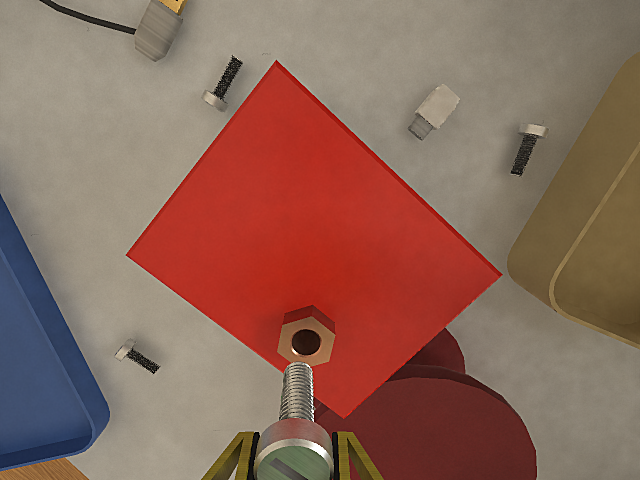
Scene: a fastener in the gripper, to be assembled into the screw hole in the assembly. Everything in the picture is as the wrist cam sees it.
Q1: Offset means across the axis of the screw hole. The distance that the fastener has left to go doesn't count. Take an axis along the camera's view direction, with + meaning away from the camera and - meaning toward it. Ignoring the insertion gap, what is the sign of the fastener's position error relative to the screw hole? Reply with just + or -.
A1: +
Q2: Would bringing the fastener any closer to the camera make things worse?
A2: No
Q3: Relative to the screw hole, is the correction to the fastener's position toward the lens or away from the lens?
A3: Toward the lens
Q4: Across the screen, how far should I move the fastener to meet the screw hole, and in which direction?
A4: 1.4 mm to the right
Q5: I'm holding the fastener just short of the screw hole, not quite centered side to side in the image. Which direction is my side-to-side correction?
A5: Rightward.
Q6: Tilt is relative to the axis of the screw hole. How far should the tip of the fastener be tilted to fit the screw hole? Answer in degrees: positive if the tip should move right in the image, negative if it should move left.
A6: +2°
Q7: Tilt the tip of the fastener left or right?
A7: Right
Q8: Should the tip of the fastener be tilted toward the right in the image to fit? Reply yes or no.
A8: yes
